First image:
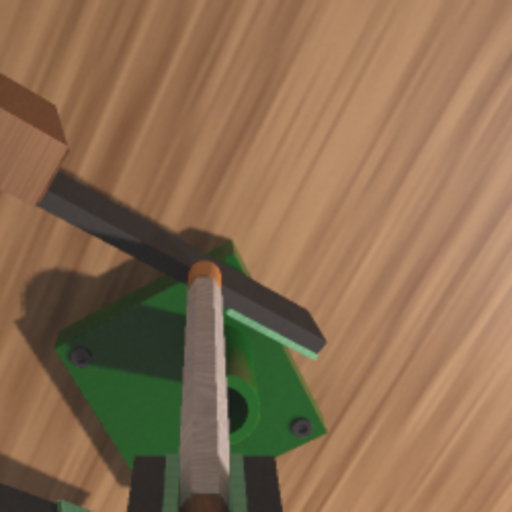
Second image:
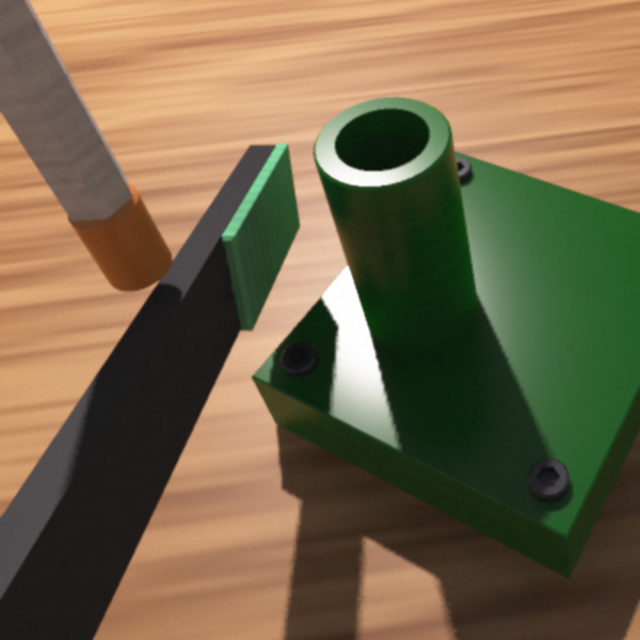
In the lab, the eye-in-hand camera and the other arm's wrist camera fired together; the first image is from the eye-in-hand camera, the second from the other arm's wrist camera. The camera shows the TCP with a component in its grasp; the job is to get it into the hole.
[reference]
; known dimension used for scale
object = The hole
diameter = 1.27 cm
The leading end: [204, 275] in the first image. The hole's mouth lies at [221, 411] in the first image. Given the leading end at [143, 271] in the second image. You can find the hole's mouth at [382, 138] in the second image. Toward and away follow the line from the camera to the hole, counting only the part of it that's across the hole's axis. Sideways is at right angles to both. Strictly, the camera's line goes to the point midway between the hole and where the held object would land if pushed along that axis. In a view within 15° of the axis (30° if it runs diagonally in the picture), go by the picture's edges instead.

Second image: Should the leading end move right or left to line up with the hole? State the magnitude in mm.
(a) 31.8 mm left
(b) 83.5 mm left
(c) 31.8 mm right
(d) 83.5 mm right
c

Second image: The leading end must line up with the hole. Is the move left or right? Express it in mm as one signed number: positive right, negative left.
31.8

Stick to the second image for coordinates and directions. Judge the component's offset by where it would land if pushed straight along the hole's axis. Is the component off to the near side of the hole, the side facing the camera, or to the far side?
near

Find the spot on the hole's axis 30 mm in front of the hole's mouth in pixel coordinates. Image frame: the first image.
[226, 468]

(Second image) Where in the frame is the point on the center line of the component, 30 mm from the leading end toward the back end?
[16, 60]

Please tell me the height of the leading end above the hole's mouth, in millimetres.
0.2 mm

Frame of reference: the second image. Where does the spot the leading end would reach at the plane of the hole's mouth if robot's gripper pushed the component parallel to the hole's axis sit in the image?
[144, 273]

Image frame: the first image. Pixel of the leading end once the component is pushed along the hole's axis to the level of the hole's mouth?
[204, 275]
